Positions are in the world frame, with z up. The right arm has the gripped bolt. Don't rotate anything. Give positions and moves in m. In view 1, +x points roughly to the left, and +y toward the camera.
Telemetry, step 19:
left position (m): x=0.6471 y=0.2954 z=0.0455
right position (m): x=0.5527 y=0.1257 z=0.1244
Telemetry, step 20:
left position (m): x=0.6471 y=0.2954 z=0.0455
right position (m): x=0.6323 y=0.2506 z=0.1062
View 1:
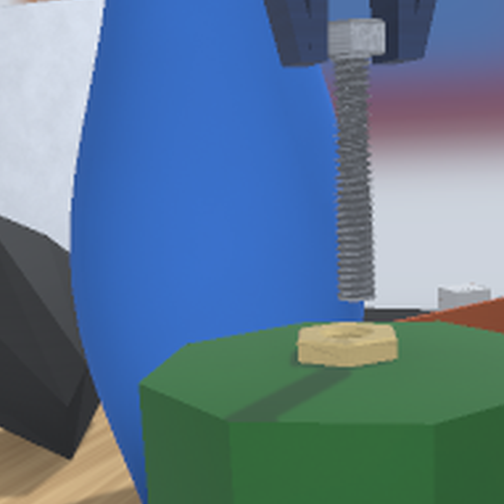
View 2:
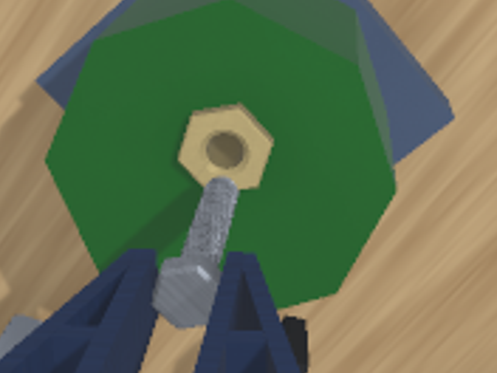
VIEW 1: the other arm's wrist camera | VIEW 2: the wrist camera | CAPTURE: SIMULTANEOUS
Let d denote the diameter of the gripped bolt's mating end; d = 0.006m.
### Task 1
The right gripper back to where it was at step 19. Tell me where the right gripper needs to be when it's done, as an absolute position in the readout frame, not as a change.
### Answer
x=0.5527 y=0.1257 z=0.1244
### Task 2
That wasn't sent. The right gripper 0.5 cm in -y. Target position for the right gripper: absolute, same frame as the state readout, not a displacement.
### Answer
x=0.6323 y=0.2456 z=0.1062
